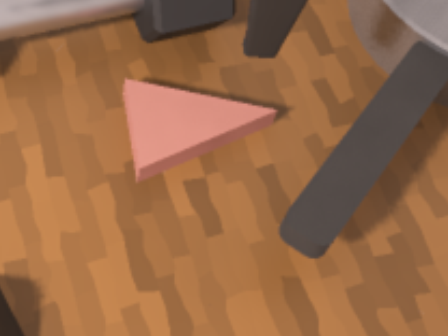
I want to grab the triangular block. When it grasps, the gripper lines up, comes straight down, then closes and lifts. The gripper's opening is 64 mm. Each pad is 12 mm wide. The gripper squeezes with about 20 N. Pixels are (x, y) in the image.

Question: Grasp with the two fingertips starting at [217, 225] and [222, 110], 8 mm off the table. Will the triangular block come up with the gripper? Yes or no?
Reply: No
